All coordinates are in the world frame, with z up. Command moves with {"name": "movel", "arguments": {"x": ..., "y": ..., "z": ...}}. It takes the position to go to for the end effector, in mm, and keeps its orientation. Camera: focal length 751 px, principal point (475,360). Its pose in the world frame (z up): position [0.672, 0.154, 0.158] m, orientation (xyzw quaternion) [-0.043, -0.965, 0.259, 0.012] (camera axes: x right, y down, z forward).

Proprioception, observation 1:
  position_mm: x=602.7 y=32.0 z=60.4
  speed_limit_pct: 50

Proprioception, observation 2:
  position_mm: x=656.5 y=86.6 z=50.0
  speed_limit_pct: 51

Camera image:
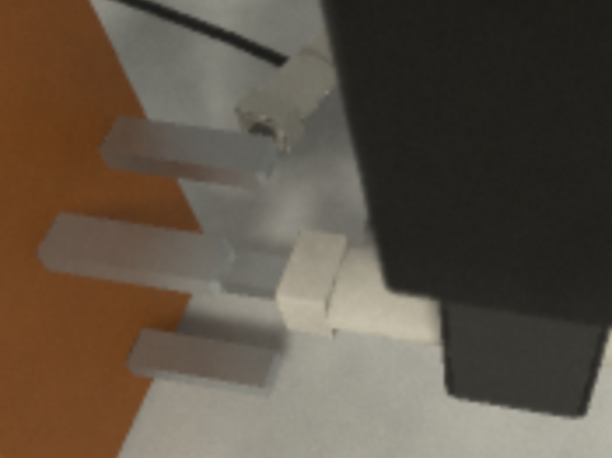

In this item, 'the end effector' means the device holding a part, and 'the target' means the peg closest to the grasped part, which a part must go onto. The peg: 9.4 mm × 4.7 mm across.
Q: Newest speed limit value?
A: 51%

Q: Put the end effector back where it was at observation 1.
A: {"name": "movel", "arguments": {"x": 602.7, "y": 32.0, "z": 60.4}}
